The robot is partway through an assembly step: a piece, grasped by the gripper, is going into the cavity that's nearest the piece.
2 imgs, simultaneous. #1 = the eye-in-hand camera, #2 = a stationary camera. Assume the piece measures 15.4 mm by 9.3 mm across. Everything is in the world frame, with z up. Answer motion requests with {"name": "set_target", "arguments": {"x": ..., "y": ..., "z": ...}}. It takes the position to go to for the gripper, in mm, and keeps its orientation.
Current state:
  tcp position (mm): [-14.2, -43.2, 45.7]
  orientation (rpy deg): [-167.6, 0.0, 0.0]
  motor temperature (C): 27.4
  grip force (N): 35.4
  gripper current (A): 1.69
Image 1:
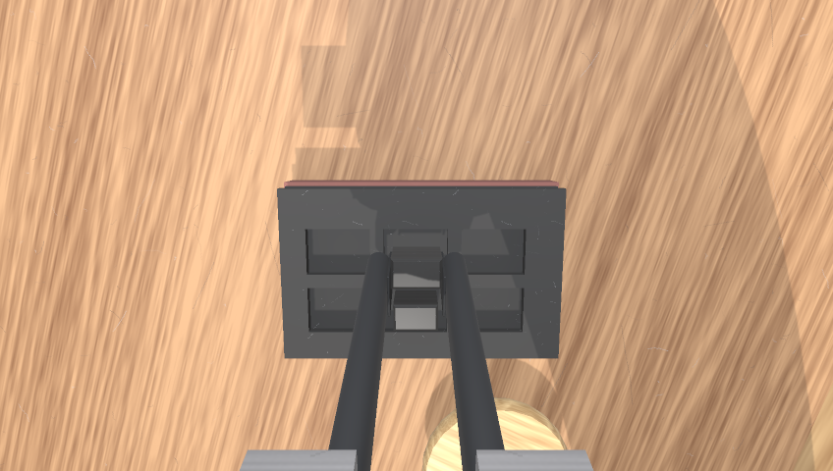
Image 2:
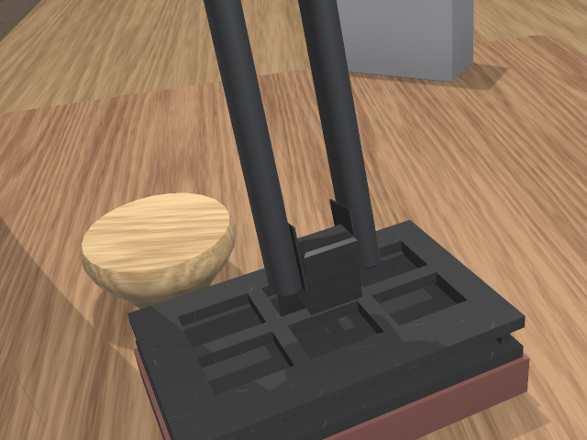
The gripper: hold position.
{"name": "set_target", "arguments": {"x": -14.2, "y": -43.2, "z": 45.7}}

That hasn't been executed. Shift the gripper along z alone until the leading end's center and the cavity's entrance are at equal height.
{"name": "set_target", "arguments": {"x": -14.2, "y": -43.2, "z": 35.6}}
